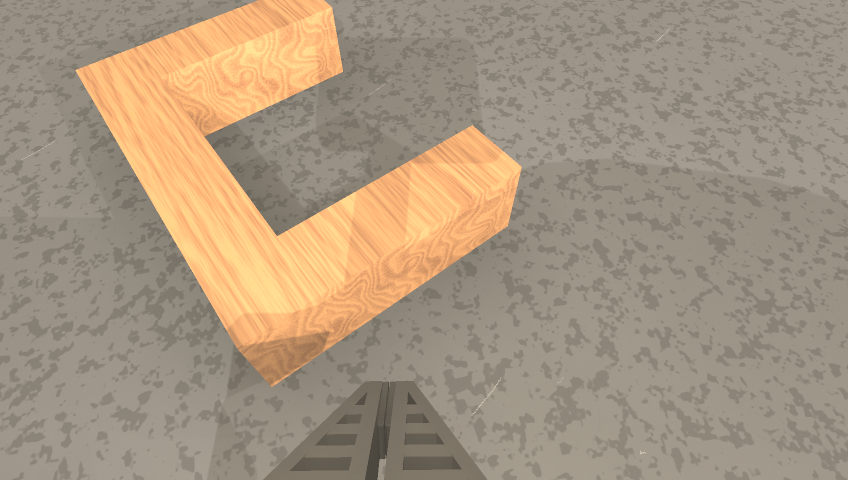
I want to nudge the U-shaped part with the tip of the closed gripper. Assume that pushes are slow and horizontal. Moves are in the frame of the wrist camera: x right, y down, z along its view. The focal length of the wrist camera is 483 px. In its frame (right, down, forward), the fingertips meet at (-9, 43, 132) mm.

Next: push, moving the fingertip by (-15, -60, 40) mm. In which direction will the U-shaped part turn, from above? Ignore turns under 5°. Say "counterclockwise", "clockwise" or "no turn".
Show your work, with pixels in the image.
The push goes from (389, 397) to (357, 191).
In the image, it goes mostly up.
The center of mass is at (262, 161). Projected to the push's height, it's at (256, 148).
The push's line passes right of the center of mass.
Pushing up, right of the center of mass, turns it counterclockwise.
Answer: counterclockwise

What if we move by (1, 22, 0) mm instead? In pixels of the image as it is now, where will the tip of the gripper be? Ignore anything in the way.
(395, 476)

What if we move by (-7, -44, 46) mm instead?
(379, 236)

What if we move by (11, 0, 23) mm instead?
(427, 373)

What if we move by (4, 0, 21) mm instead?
(406, 375)

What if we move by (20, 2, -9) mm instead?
(465, 416)

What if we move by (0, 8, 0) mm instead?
(389, 426)
